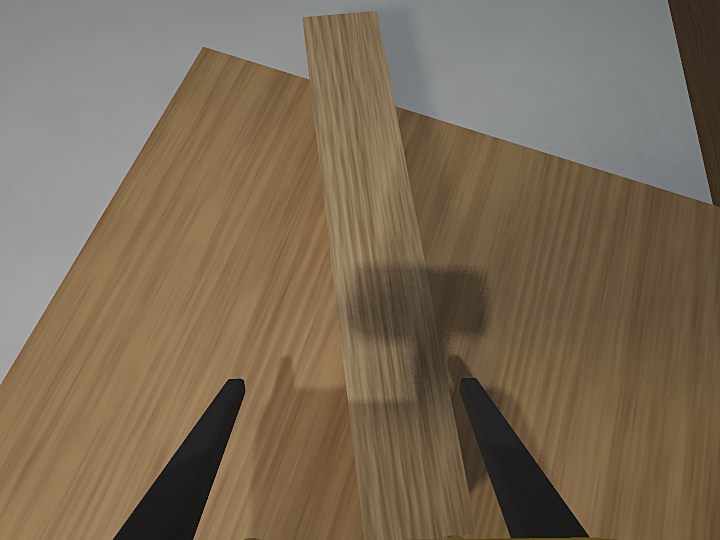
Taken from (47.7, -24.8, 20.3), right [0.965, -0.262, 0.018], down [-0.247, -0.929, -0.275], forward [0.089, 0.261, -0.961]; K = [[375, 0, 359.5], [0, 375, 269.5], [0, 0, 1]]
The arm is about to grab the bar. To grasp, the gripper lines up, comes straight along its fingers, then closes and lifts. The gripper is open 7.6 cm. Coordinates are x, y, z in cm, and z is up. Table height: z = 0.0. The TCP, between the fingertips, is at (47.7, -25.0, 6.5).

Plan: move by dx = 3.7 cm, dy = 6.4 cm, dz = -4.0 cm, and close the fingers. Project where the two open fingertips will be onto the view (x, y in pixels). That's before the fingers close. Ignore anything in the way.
(316, 236) and (465, 236)

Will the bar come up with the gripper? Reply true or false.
true

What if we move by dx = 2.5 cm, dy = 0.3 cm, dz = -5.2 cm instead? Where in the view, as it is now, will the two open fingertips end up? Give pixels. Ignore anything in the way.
(324, 362) and (477, 362)

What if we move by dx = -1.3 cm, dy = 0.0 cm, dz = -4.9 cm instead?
(246, 390) and (406, 390)

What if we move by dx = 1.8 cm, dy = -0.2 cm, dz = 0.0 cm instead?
(295, 378) and (508, 377)

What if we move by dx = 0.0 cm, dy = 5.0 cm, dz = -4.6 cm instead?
(252, 283) and (402, 283)

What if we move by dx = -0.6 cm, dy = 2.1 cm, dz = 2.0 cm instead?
(197, 325) and (437, 325)

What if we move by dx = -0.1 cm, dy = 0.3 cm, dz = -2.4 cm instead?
(257, 378) and (439, 377)

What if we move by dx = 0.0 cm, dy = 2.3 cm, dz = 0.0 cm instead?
(233, 322) and (439, 322)

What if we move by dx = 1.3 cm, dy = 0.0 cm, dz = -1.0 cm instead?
(285, 375) and (484, 375)
